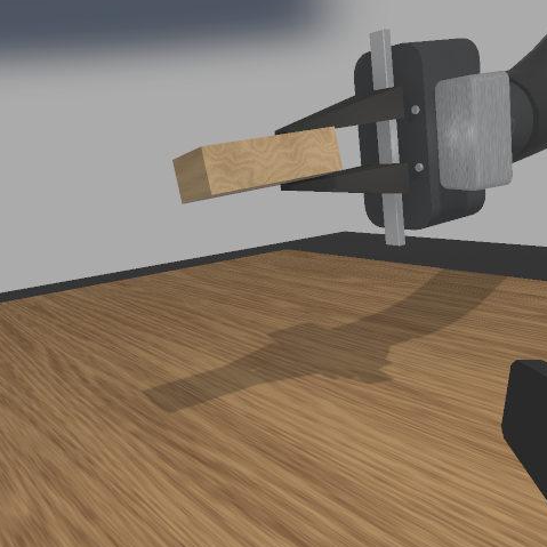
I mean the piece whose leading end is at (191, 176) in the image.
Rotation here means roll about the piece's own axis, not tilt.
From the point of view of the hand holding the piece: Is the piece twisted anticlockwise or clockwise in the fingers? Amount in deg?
Clockwise, 9 degrees
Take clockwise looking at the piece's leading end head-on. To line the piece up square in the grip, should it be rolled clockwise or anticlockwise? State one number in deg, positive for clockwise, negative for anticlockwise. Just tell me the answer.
9
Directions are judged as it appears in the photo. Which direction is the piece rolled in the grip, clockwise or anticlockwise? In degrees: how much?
Anticlockwise, 9 degrees
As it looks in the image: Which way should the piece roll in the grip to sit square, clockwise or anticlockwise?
Clockwise
